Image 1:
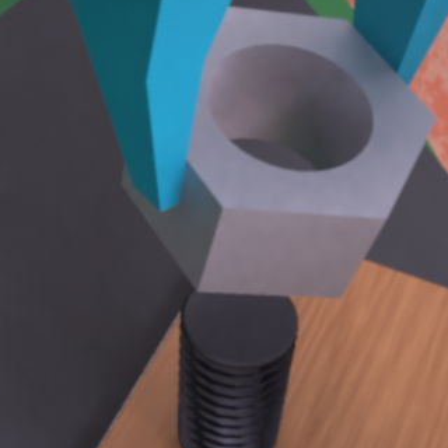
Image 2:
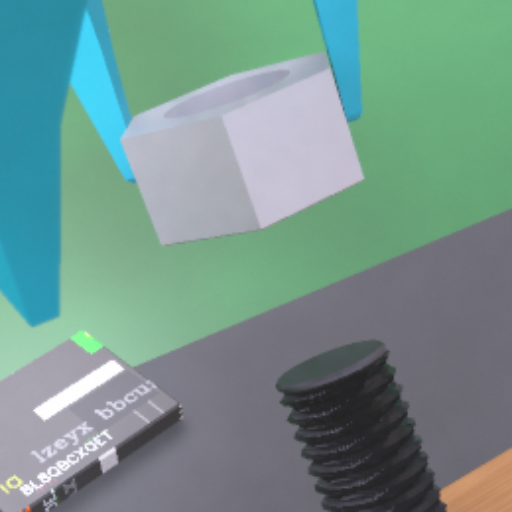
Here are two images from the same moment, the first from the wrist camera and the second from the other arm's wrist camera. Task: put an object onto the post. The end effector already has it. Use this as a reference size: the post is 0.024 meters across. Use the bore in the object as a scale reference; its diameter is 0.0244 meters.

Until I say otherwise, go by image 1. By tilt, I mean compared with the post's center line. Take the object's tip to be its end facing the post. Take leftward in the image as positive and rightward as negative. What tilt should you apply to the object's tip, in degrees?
-8.6°

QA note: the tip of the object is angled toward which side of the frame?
Left

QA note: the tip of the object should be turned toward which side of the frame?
Right

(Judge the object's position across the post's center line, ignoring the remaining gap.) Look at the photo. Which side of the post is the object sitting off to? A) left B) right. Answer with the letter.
B

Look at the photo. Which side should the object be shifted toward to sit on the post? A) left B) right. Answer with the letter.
A

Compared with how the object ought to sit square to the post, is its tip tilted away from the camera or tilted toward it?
Away from the camera

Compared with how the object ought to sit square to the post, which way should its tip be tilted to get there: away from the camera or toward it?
Toward it

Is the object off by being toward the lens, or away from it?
Toward the lens, 1.8 mm.

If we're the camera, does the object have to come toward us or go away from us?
away from us
